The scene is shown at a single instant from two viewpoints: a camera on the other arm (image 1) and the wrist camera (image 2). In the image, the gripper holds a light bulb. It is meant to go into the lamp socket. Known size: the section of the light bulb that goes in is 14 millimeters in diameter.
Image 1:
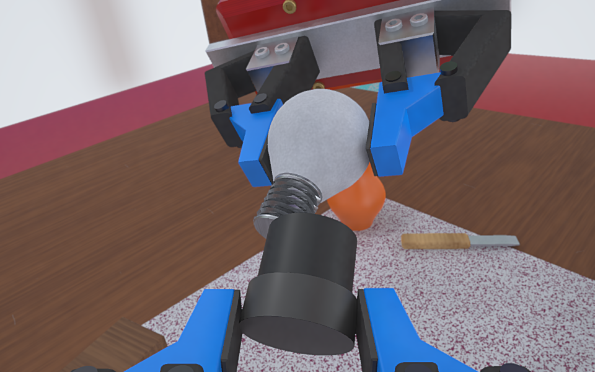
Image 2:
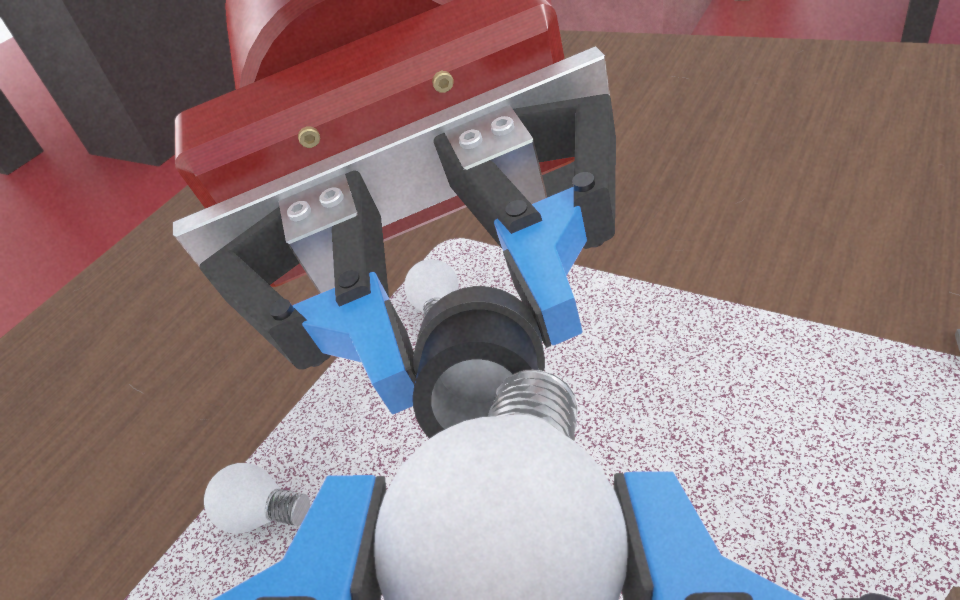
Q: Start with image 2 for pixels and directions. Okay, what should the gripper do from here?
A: Swing the light bulb's rear end 11 degrees to the right and 4 degrees nearer to the camera, pivoting on its leading end. Move the light bulb 9.6 mm to the left. Then slide it straight in.
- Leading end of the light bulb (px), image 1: [277, 233]
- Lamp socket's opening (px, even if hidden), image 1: [312, 237]
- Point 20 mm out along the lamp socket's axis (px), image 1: [323, 171]
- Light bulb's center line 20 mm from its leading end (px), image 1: [305, 173]
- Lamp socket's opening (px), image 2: [477, 401]
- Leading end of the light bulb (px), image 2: [536, 405]
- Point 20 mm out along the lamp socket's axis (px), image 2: [474, 469]
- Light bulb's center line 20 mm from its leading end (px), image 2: [516, 481]
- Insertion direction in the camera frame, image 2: [0.01, -0.33, 0.94]
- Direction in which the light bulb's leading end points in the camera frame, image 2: [0.20, -0.39, 0.90]
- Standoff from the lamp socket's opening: 1.5 mm
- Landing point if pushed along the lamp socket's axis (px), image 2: [535, 400]
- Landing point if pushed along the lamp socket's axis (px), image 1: [276, 238]
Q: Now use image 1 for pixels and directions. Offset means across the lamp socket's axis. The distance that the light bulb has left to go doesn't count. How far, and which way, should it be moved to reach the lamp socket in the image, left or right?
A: 8.6 mm right
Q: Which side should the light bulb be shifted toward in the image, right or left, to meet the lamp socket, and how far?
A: Right, 8.6 mm
